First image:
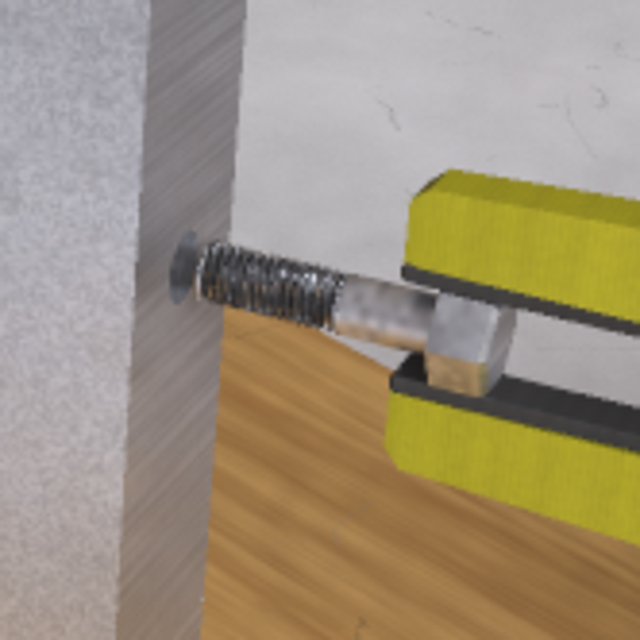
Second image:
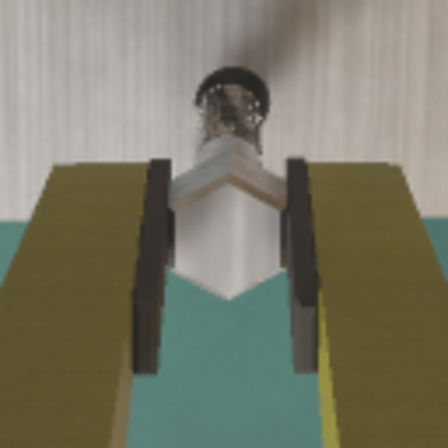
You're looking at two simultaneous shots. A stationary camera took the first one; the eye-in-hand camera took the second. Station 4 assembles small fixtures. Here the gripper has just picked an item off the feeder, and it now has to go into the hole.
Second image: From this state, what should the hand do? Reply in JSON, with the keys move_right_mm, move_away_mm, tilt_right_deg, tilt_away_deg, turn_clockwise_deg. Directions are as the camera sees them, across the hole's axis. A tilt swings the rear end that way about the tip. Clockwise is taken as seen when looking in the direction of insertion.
{"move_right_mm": 0.4, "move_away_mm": -0.1, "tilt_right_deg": 0, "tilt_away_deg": 0, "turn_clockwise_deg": 0}
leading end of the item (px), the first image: (207, 269)
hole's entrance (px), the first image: (183, 267)
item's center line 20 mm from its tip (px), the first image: (451, 329)
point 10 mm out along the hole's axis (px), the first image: (304, 296)
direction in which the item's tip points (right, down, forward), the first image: [-0.95, -0.25, 0.18]
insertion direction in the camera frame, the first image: [-0.95, -0.24, 0.18]
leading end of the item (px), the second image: (228, 112)
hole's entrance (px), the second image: (232, 102)
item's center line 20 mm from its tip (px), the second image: (227, 215)
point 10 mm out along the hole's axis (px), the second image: (232, 148)
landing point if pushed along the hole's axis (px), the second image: (228, 104)
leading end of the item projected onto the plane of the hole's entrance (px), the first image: (183, 264)
